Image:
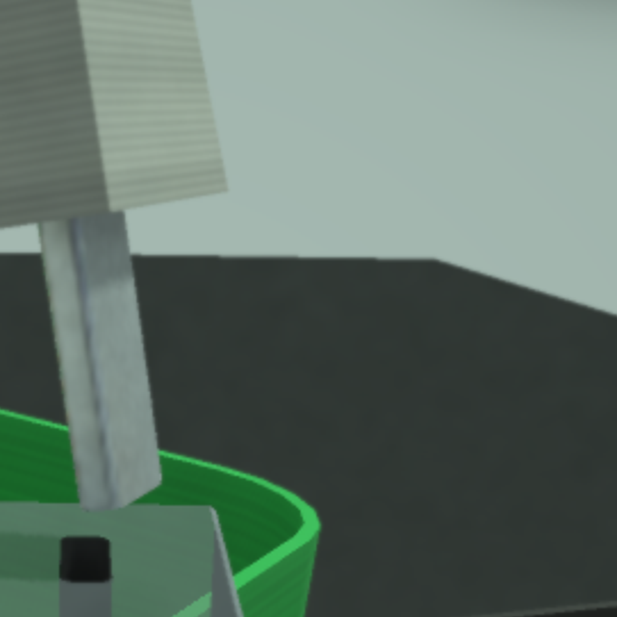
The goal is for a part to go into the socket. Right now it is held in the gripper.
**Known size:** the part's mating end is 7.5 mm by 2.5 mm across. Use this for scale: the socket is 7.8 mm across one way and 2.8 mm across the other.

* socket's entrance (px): (85, 558)
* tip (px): (122, 496)
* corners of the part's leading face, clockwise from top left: (76, 513), (125, 484), (166, 481), (120, 509)
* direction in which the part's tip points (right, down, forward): [0.15, 0.96, 0.23]
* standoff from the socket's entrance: 3.6 mm
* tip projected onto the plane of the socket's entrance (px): (120, 559)
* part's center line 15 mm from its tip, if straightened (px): (131, 216)
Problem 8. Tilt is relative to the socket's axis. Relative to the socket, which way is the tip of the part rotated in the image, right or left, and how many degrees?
Right, 10 degrees
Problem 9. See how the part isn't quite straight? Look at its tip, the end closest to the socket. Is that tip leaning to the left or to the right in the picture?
Right
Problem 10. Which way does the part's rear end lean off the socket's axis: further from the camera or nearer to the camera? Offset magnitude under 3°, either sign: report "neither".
further
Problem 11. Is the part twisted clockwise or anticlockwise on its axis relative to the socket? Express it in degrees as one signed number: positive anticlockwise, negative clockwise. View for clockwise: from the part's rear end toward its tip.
-22
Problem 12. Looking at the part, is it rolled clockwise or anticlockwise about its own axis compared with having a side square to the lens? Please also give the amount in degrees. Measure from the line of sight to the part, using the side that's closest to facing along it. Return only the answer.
22° clockwise
